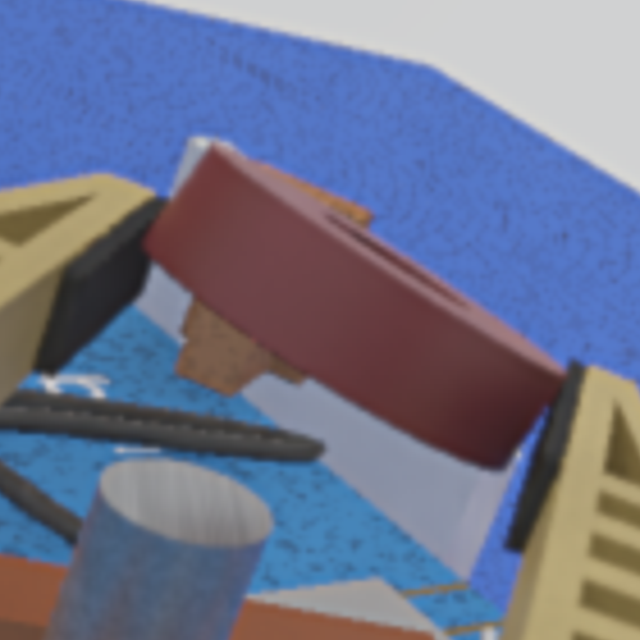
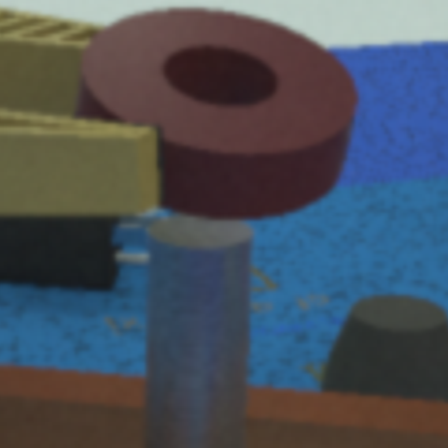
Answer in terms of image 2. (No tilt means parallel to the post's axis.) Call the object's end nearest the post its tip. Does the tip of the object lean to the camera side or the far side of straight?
It leans to the far side, by 17°.

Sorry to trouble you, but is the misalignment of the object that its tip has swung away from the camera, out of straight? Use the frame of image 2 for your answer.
Yes

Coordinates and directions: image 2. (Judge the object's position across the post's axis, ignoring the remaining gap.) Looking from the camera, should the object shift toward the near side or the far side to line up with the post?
Far side

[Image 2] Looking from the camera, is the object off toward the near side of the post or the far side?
Near side

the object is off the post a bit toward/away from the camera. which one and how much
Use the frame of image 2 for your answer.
toward, 8.1 mm

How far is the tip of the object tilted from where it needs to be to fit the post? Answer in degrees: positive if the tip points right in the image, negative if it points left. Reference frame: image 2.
-7°

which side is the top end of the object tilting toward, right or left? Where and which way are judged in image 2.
right

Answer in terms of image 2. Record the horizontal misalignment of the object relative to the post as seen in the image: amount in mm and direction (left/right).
0.9 mm right
